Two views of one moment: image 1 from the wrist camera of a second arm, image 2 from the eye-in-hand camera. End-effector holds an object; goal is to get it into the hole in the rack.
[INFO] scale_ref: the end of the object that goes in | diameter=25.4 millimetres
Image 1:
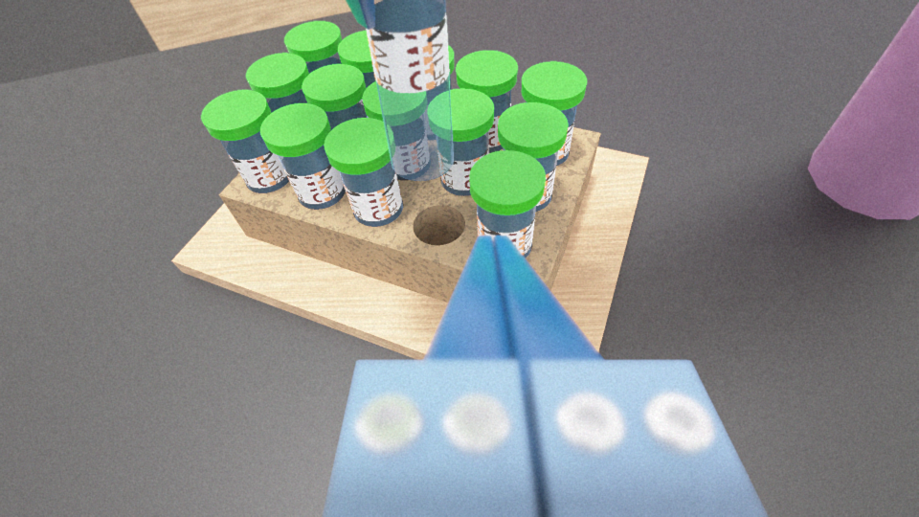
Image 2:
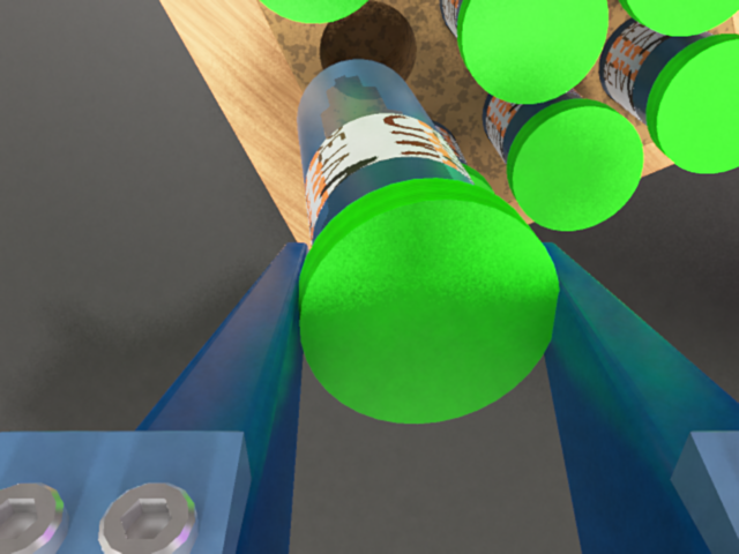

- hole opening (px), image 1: (439, 224)
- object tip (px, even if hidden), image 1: (422, 161)
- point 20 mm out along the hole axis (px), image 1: (435, 196)
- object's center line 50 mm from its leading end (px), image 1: (408, 41)
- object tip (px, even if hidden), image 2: (356, 119)
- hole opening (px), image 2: (368, 52)
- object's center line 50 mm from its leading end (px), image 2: (393, 217)
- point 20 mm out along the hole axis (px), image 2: (374, 71)
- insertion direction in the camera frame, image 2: [-0.07, -0.51, 0.86]
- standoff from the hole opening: 47.2 mm
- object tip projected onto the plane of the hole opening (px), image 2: (346, 63)
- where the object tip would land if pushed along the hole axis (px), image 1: (434, 234)

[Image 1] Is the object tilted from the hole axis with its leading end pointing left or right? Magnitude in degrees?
left, 2 degrees

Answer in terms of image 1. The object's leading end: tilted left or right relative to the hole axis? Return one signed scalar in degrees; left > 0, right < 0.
2

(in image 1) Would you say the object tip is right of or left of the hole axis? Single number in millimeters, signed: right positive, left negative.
-3.1

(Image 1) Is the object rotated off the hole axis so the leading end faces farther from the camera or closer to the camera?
closer

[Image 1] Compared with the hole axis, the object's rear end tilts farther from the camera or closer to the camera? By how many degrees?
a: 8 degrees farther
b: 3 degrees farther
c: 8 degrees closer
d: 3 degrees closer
b

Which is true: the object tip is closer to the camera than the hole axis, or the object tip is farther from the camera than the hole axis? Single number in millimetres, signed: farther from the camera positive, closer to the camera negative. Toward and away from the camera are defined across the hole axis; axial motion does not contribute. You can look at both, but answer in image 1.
-5.8

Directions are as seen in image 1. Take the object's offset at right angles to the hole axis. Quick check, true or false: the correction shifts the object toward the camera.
False
